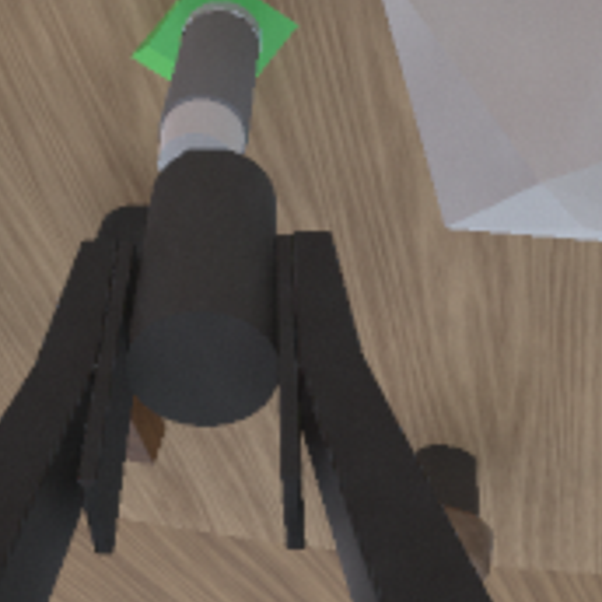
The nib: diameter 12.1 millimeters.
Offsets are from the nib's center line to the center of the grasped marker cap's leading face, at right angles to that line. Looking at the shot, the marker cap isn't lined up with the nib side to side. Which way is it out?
Right
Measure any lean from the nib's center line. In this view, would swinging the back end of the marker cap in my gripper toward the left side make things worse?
No
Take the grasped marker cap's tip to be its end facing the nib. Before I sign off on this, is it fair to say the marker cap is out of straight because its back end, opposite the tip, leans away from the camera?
No
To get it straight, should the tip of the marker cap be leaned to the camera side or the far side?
Lean it 1.9° to the camera side.
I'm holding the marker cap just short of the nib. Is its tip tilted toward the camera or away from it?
Away from the camera.
